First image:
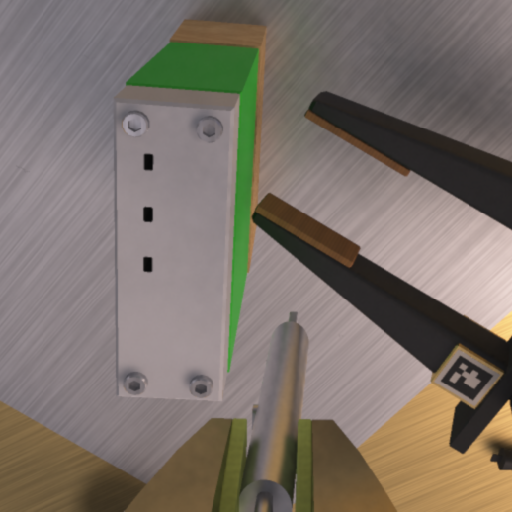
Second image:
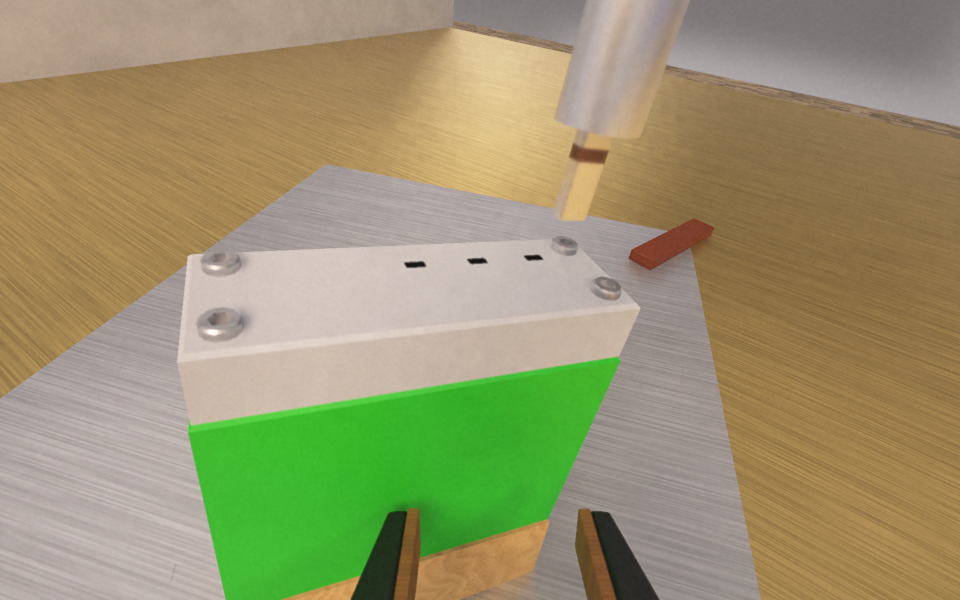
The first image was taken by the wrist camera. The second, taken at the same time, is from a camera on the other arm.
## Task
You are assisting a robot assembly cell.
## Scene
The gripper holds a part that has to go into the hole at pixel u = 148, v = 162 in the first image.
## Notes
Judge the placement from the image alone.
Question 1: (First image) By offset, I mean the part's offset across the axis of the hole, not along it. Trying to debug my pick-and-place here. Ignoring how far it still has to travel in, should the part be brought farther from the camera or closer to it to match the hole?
Closer
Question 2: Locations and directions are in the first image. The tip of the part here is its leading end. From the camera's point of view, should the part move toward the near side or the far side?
Toward the near side.
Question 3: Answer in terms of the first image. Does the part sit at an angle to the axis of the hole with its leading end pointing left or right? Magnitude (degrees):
4° right
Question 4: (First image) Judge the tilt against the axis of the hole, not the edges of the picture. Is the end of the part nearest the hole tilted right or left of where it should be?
right
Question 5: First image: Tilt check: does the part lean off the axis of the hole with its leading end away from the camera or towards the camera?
away
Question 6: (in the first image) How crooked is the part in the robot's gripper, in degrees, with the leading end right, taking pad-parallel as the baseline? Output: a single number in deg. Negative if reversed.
3
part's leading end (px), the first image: (293, 319)
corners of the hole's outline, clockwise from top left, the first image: (144, 153), (153, 154), (153, 170), (143, 169)
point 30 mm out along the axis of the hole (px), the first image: (116, 210)
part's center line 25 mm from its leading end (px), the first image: (283, 385)
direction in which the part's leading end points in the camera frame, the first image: [0.00, -0.26, 0.97]
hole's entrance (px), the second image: (533, 257)
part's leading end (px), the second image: (568, 217)
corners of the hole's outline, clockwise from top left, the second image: (523, 255), (539, 254), (543, 259), (527, 260)
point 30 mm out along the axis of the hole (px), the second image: (572, 120)
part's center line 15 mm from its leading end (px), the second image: (613, 78)
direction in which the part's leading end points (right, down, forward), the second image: [-0.20, 0.84, 0.50]
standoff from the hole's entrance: 29.4 mm
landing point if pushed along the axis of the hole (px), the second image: (512, 396)
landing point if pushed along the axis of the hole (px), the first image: (296, 258)
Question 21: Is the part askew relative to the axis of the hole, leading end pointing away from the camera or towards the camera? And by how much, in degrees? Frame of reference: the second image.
4° towards
